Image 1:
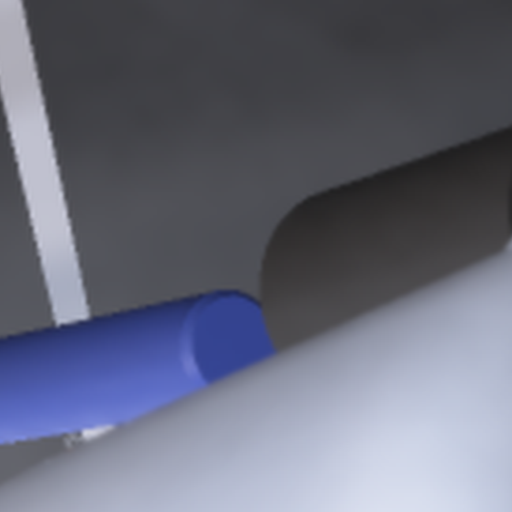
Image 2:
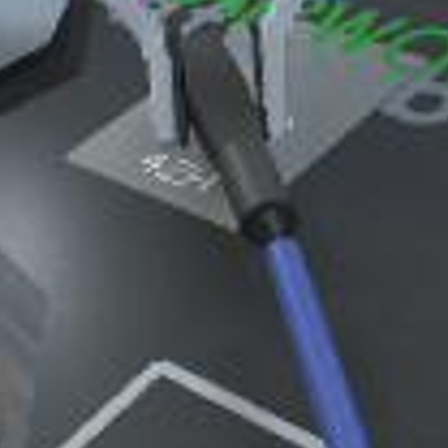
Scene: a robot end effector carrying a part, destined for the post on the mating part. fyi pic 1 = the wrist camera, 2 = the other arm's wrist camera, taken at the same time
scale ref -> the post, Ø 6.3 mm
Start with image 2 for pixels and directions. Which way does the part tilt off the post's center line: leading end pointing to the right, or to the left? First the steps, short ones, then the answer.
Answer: Leading end at (270, 224)
50 mm back along its center line: (213, 91)
If it were straight, that would be at (225, 86)
The difference has a component of 13.1 px to the left
At about 4.57 px/mm, that's 13.1 / 4.57 = 2.9 mm
Its tail end leans asin(2.9 / 50) = 3° that way, so its leading end points to the right
Final answer: Right

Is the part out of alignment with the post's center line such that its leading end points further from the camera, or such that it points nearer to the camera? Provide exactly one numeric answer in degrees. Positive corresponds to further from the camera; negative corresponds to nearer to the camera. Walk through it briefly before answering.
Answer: Leading end at (270, 224)
50 mm back along its center line: (213, 91)
If it were straight, that would be at (225, 86)
The difference has a component of 0.8 px further from the camera
At about 3.86 px/mm, that's 0.8 / 3.86 = 0.2 mm
Its tail end leans asin(0.2 / 50) = 0° that way
Final answer: 0

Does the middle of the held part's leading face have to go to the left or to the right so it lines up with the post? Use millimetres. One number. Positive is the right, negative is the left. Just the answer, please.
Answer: 0.6

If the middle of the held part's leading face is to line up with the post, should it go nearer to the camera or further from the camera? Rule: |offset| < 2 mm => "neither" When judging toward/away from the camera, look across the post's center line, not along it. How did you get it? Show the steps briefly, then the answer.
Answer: Image 2: leading end at (270, 224), post at (282, 250)
Image 1: leading end at (351, 297), post at (235, 345)
Let g be the gap along the axis, d the offset away from image 2's camera, and s the offset to the right in image 2
s ≈ -0.6 mm
In image 2 it looks 5.3 mm out along the axis: 0.65 g - 0.76 d = 5.3
In image 1 it looks 6.3 mm out along the axis: 0.56 g + 0.68 d + 0.48 s = 6.3
Solving: g = 9.9 mm, d = 1.5 mm
Final answer: neither
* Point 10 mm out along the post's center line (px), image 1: (343, 325)
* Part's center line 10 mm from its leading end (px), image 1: (463, 264)
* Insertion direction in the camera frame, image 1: [-0.72, 0.18, 0.67]
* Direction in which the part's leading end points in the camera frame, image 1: [-0.69, 0.23, 0.68]
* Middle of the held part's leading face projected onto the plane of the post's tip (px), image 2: (281, 257)
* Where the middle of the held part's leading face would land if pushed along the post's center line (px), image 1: (244, 319)

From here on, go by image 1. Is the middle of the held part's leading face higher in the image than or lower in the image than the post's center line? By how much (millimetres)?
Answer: 1.3 mm higher

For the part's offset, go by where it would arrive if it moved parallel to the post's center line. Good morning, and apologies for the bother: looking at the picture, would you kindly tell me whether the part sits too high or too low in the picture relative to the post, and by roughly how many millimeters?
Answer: Too high, by 1.3 mm
